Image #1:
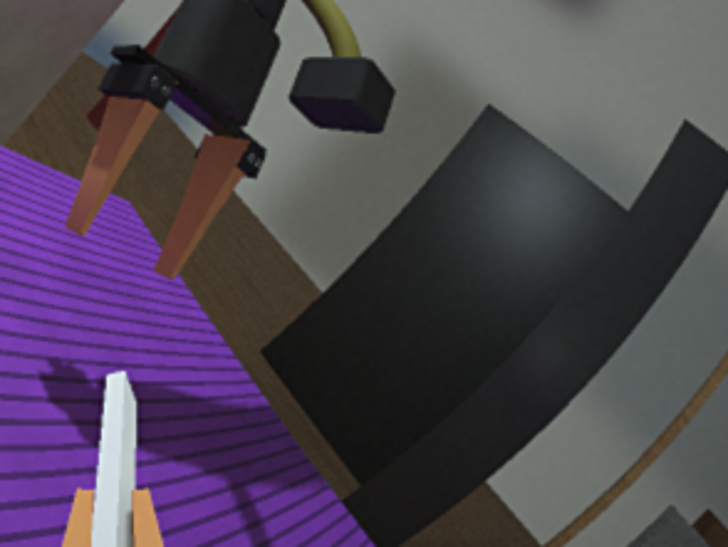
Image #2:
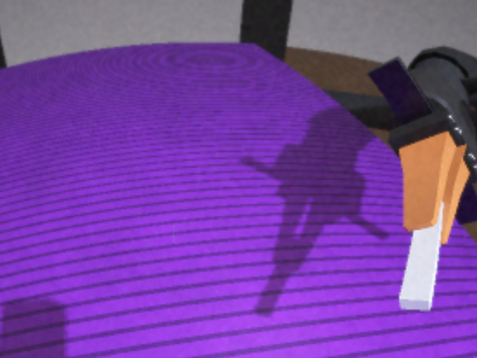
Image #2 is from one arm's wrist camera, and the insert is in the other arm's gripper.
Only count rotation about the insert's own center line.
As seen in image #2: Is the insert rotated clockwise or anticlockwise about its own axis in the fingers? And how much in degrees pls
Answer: Clockwise, 16.5°
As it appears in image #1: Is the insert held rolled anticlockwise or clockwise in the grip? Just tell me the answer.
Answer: Anticlockwise
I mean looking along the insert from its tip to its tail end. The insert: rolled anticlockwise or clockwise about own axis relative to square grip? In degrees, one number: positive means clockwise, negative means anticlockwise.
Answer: 16.5
